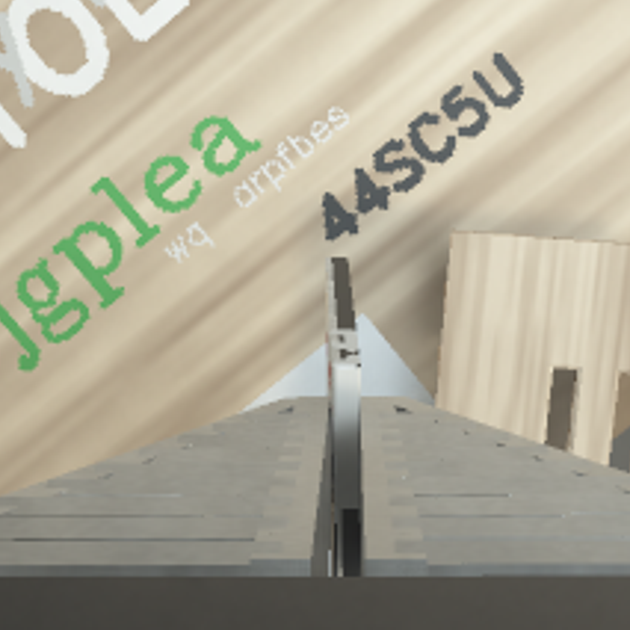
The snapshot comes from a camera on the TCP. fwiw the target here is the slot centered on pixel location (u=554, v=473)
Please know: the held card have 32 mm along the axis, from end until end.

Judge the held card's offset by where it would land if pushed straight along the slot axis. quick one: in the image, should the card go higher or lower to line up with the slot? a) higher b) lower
b

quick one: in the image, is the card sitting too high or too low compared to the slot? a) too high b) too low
a

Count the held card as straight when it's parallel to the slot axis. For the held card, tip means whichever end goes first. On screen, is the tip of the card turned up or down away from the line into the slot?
up

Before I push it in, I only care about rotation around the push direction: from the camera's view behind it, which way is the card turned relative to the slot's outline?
Counterclockwise

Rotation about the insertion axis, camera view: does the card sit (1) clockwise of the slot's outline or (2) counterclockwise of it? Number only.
2

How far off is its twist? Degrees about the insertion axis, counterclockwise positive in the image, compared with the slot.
+5

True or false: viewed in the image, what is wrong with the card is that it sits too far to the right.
False

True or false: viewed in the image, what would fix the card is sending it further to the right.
True
